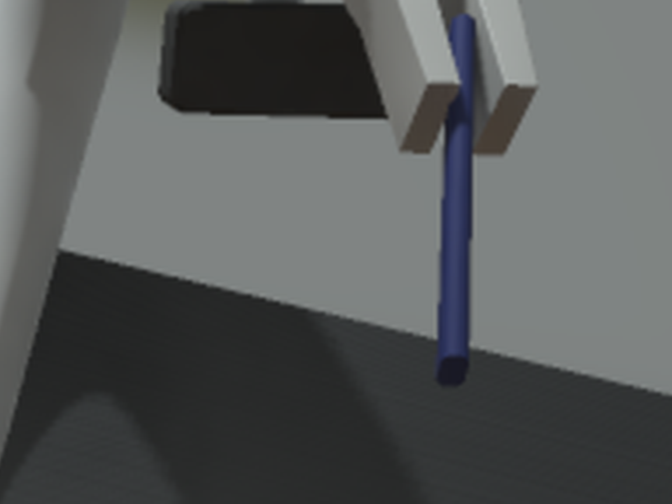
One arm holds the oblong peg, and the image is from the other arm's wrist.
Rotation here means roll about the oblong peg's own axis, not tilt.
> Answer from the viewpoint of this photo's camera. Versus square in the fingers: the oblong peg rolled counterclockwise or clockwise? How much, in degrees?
Counterclockwise, 10 deg
